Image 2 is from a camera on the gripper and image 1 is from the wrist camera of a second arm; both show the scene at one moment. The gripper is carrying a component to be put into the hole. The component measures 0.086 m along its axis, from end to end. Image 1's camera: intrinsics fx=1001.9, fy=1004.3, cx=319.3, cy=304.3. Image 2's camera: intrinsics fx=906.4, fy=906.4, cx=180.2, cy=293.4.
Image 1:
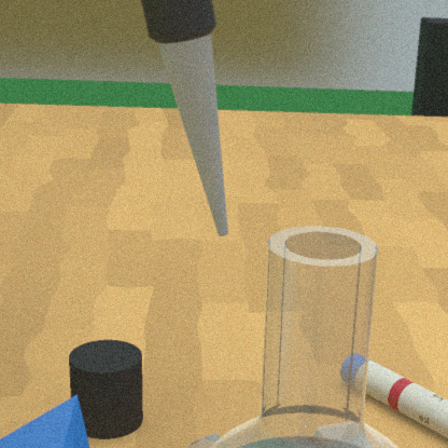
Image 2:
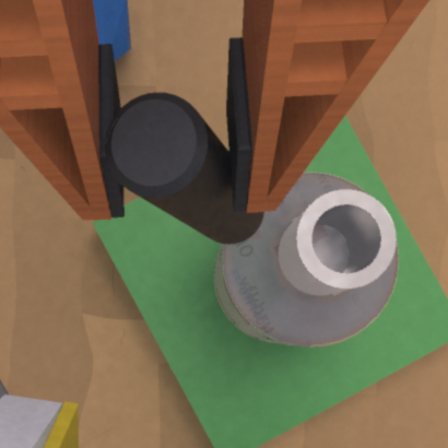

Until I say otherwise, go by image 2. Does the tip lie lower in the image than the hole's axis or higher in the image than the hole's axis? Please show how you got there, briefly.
Tip at (257, 234), hole at (346, 238)
Gap along the axis ≈ 1.4 mm
Pushed straight in, it lands at (257, 234)
Its miss has a component of 4.0 px toward the top of the picture
Scale that way ≈ 5.07 px/mm
Offset = 4.0 / 5.07 = 0.8 mm
So: Higher

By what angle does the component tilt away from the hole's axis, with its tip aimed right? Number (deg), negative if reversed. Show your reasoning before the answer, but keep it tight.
Tip at (257, 234)
50 mm back along its center line: (213, 195)
If it were straight, that would be at (286, 196)
The difference has a component of 72.4 px left
At about 7.12 px/mm, that's 72.4 / 7.12 = 10.2 mm
Its tail end leans asin(10.2 / 50) = 12° that way, so its tip points right
So: +12

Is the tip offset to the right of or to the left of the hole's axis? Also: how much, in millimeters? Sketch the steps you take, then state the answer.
Tip at (257, 234), hole at (346, 238)
Gap along the axis ≈ 1.4 mm
Pushed straight in, it lands at (257, 234)
Its miss has a component of 89.5 px left
Scale that way ≈ 5.09 px/mm
Offset = 89.5 / 5.09 = 17.6 mm
So: 17.6 mm left
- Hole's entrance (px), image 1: (323, 245)
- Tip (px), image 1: (223, 234)
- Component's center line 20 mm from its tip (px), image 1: (201, 122)
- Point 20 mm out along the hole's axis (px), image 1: (330, 134)
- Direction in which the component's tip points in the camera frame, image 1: [0.14, 0.89, 0.42]
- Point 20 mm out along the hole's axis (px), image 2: (367, 227)
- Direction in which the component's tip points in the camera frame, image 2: [0.21, 0.05, 0.98]
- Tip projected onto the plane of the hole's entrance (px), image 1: (223, 241)

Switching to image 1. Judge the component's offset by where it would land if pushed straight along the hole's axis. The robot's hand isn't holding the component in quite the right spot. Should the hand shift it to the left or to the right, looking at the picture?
It should shift it to the right.
